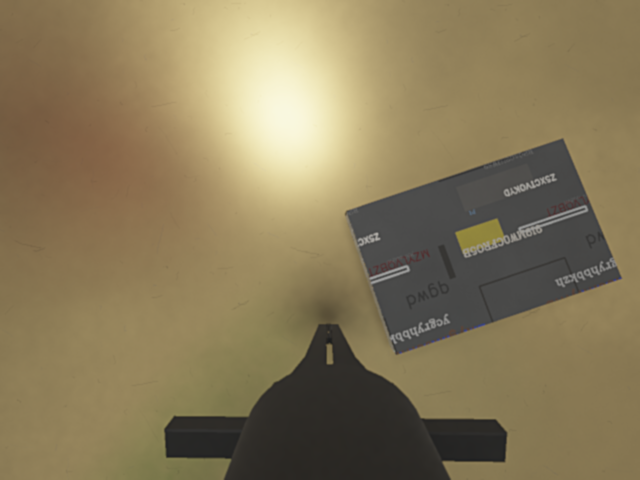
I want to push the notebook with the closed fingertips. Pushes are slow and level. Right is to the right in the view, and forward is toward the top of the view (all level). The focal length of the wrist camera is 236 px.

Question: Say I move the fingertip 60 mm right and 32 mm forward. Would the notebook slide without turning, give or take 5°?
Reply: Yes
